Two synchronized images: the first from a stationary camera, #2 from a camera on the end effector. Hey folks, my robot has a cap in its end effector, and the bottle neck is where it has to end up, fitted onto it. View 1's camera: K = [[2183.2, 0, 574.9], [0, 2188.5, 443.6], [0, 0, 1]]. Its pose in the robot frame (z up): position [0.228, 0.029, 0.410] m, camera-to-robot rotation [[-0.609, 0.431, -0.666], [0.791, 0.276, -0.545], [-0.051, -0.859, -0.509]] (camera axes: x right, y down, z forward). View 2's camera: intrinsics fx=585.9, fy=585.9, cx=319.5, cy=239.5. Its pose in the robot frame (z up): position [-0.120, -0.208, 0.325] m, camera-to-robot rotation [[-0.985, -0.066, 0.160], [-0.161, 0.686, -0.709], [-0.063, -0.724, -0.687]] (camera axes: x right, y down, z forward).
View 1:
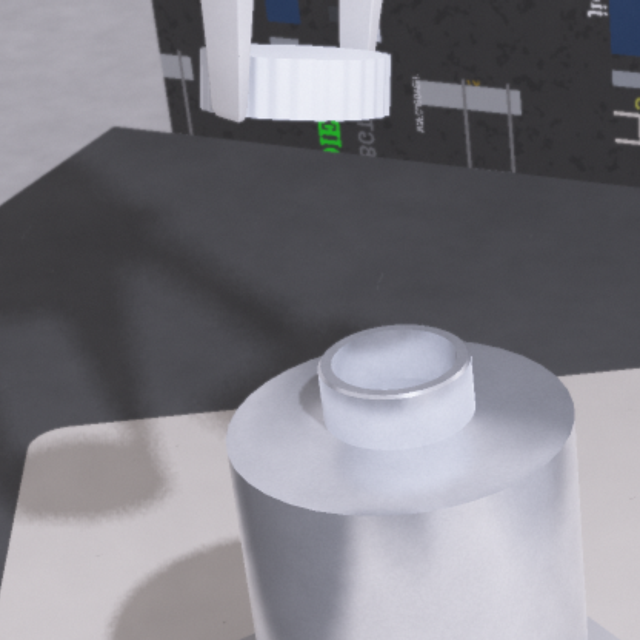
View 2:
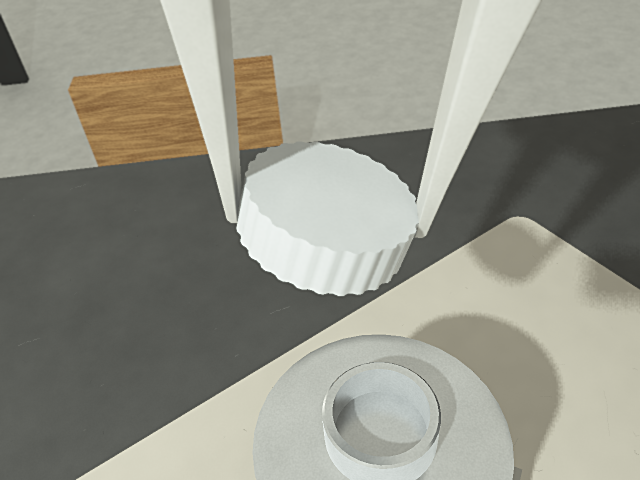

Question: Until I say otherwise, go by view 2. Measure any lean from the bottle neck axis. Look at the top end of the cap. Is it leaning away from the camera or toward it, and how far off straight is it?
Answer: Away from the camera, 3 degrees
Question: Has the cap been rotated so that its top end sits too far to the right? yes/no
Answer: yes
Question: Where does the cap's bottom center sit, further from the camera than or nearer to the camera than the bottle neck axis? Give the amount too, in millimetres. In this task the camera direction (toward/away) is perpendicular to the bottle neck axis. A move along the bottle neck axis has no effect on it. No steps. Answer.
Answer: 9.3 mm further
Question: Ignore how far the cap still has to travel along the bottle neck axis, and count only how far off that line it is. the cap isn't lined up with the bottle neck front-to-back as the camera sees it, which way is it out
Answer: back, away from the camera
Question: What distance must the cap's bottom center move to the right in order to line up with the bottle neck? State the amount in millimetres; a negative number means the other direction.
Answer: 15.0
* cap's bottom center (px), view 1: [295, 110]
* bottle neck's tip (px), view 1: [394, 358]
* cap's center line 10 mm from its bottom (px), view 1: [295, 66]
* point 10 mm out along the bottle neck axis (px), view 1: [390, 322]
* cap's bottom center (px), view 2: [321, 233]
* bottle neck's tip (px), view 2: [381, 410]
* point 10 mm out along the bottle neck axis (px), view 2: [381, 393]
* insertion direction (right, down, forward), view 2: [0.06, 0.72, 0.69]
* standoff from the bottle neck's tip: 69.6 mm
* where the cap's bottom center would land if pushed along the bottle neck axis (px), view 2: [334, 386]
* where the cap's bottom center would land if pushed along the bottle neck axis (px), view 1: [328, 378]
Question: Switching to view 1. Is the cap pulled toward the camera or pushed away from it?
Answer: pulled
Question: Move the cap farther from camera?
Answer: Yes
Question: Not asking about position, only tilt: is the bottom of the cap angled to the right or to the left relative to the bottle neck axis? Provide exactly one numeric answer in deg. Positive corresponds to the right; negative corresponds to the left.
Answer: -8
